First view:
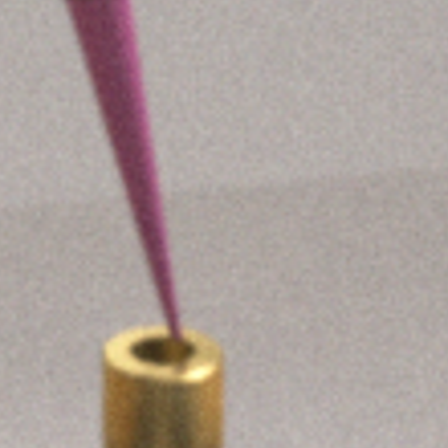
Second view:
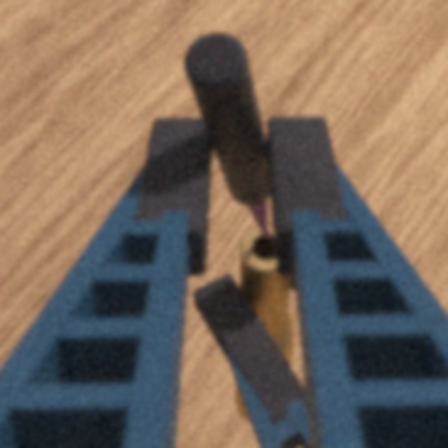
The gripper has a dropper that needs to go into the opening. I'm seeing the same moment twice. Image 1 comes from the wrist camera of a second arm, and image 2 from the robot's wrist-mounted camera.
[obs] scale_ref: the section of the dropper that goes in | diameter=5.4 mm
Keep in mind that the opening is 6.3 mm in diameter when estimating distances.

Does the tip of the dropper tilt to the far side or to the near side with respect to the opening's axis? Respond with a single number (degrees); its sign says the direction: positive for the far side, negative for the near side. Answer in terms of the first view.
9

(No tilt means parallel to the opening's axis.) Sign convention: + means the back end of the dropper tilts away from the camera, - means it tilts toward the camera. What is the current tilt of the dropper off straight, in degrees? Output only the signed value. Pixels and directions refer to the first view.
-9

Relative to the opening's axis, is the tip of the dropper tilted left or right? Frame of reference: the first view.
Right

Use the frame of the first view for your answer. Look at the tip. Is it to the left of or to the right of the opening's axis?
Right

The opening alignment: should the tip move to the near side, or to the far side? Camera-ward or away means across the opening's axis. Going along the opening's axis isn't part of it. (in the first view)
Near side

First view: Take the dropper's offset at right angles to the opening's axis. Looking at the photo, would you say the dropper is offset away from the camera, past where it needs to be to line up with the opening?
Yes
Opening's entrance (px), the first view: [162, 350]
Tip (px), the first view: [176, 337]
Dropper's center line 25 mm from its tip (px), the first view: [120, 93]
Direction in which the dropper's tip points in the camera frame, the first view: [0.19, 0.80, 0.56]
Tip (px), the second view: [266, 235]
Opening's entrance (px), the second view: [266, 247]
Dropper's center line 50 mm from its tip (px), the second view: [243, 157]
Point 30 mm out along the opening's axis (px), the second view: [268, 171]
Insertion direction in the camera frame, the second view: [0.01, 0.64, 0.77]
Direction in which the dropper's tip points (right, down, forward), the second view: [0.10, 0.44, 0.89]
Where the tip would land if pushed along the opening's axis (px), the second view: [266, 236]
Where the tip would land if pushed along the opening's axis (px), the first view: [176, 340]

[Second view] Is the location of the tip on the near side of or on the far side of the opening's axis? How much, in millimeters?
Far side, 2.6 mm

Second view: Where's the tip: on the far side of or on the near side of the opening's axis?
Far side
